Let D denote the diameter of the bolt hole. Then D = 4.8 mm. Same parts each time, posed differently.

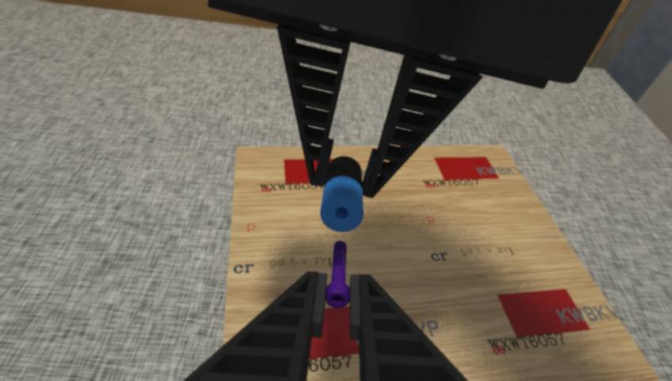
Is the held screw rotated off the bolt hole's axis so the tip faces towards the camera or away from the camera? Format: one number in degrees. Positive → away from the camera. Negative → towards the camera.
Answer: 0
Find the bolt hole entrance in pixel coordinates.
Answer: (341, 214)
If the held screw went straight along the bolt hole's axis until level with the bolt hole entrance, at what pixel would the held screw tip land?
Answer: (341, 214)
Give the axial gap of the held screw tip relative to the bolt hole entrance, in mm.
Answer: 18 mm

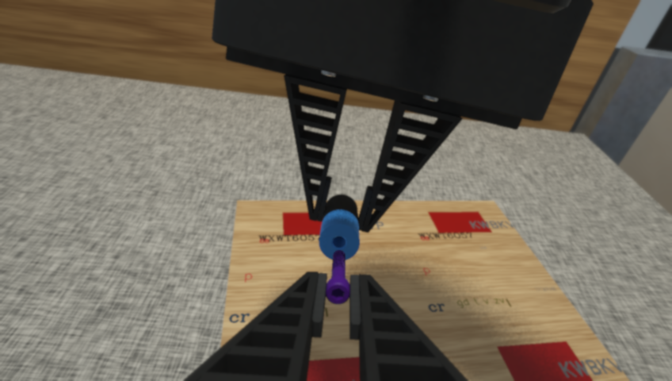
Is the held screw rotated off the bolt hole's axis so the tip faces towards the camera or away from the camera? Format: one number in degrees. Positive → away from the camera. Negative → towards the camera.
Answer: +3
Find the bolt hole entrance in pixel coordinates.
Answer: (339, 242)
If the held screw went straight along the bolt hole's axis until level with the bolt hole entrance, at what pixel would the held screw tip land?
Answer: (340, 226)
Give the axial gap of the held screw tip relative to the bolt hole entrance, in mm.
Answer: 22 mm
